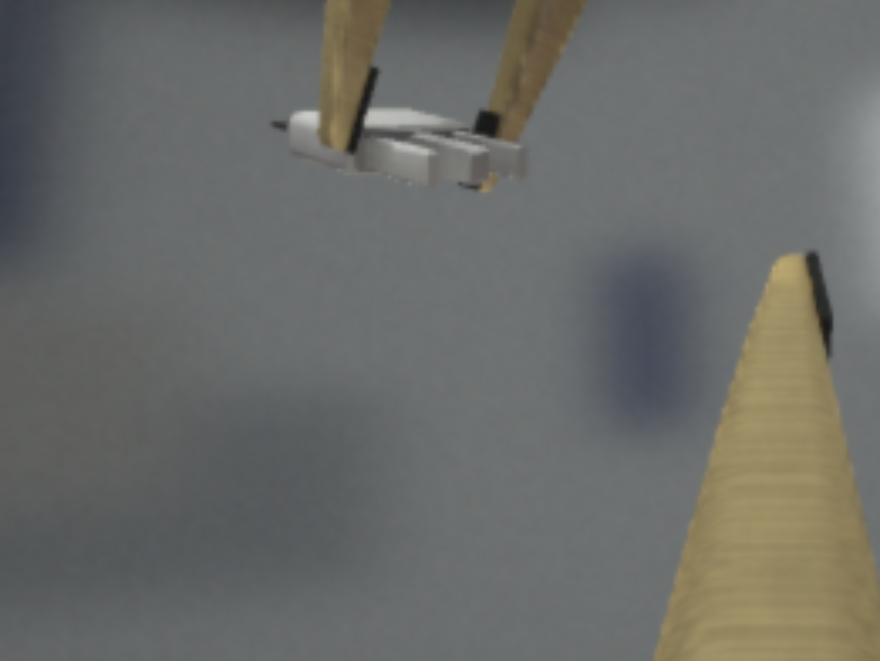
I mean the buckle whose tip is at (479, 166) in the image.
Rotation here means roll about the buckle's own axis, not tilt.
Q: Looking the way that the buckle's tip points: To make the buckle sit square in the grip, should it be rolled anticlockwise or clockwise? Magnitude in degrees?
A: 18° anticlockwise
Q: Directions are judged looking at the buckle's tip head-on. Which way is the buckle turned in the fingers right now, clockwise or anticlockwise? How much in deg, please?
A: 18° anticlockwise
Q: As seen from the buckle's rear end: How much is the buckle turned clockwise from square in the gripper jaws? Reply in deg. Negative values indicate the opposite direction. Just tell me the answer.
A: +18
